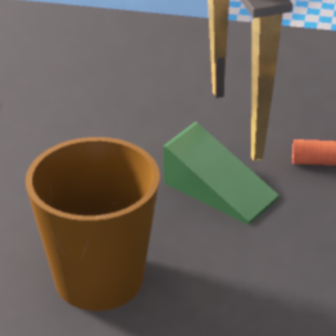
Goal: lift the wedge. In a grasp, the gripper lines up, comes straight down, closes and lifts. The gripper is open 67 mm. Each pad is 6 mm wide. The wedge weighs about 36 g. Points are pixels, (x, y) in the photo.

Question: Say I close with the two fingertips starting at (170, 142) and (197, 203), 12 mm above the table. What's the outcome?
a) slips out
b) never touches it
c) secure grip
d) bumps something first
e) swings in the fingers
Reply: a
